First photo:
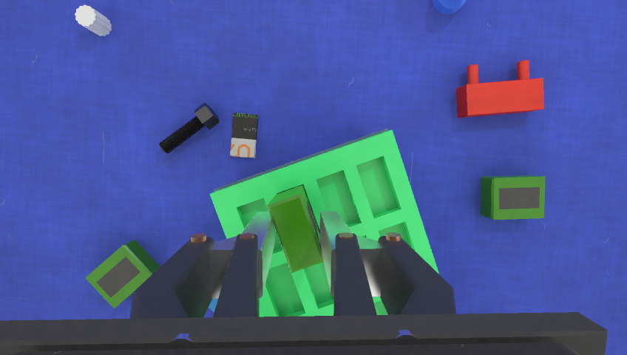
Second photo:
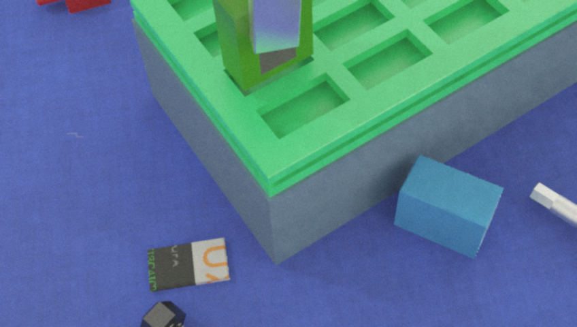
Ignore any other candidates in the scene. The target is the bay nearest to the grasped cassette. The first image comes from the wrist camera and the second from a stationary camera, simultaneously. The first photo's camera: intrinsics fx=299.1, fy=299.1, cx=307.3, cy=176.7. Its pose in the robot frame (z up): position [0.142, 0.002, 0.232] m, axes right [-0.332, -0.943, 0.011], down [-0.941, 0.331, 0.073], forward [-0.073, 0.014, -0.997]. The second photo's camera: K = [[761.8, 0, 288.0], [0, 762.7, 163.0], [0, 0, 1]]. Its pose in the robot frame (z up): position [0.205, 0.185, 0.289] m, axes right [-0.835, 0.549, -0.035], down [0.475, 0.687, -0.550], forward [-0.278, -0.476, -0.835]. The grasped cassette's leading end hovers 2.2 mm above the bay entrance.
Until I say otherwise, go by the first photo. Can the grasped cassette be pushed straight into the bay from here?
Yes. It's lined up and straight, so push it straight in.
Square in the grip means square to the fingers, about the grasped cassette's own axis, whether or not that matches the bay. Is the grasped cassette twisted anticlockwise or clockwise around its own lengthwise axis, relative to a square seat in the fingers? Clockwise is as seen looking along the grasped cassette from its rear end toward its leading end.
Anticlockwise
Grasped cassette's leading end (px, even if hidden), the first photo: (298, 215)
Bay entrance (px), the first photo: (299, 215)
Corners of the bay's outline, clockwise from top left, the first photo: (276, 193), (303, 183), (322, 236), (295, 246)
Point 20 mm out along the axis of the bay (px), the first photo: (298, 223)
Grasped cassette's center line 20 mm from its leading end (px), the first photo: (297, 223)
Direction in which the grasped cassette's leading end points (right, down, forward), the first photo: [-0.01, -0.07, 1.00]
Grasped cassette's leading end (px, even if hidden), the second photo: (268, 61)
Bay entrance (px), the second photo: (268, 64)
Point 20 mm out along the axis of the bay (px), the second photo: (265, 28)
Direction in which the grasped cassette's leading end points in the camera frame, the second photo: [0.04, 0.54, 0.84]
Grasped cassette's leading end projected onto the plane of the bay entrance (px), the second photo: (268, 65)
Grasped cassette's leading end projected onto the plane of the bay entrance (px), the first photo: (298, 215)
